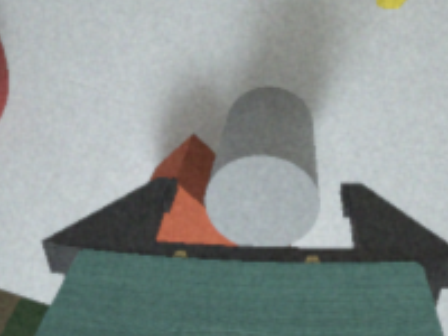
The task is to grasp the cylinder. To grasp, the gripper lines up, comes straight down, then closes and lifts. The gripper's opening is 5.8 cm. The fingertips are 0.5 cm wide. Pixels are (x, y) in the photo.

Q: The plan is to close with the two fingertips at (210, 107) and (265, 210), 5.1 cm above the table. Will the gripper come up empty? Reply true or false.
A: true
